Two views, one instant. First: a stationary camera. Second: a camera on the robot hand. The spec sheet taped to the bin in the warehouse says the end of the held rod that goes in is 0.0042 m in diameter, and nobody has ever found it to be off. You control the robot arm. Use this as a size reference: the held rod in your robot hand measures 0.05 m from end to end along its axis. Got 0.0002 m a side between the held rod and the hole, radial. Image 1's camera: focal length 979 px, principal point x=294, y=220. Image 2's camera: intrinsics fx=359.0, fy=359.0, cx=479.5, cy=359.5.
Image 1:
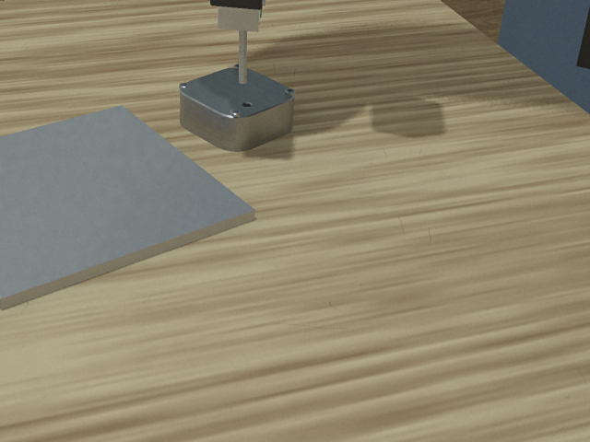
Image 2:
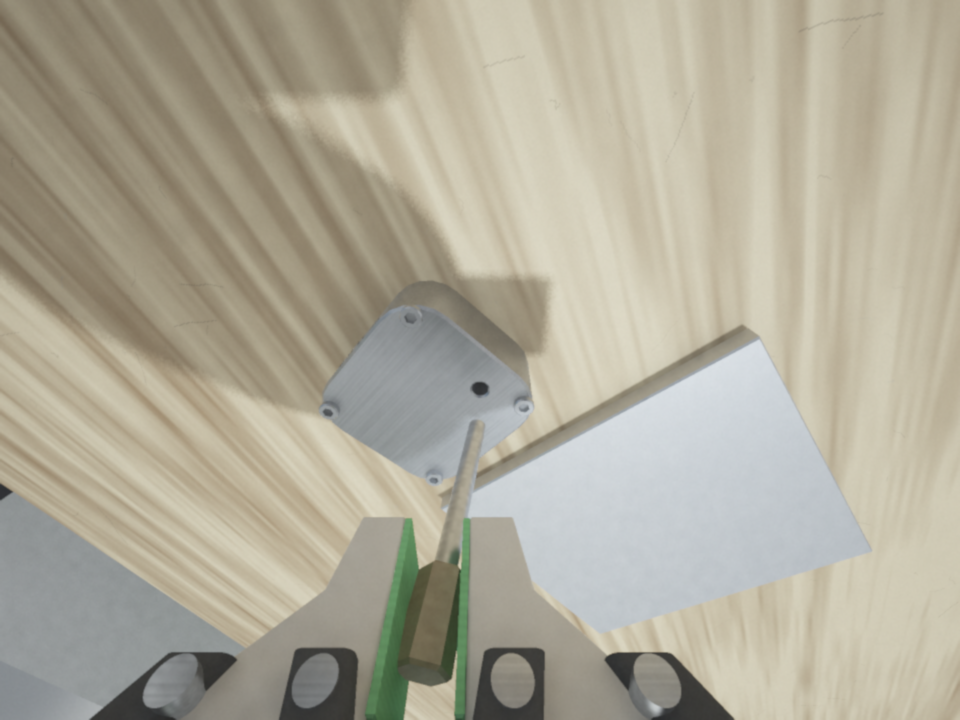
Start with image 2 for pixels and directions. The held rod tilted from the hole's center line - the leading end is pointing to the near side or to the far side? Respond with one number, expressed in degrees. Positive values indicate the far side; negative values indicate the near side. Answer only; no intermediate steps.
-2
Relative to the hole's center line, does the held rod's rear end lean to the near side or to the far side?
Far side
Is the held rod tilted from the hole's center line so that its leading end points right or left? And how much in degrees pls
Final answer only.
Right, 5 deg
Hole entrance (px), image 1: x=246, y=104
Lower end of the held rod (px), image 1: x=242, y=82
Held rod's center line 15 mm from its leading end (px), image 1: x=243, y=54
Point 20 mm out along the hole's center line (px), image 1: x=247, y=69
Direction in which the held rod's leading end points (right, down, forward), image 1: [-0.03, 0.89, 0.46]
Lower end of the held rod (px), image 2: x=477, y=425
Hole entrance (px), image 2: x=480, y=389
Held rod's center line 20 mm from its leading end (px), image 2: x=462, y=492
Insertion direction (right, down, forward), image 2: [0.05, -0.50, 0.87]
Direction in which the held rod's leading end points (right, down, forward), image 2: [0.15, -0.52, 0.84]
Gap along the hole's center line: 12.5 mm
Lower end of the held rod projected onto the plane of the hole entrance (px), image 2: x=480, y=396
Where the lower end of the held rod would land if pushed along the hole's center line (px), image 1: x=242, y=104
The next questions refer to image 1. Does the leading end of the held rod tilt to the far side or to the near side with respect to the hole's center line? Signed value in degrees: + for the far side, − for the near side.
-5
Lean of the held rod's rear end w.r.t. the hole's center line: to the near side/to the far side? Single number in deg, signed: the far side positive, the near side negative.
5
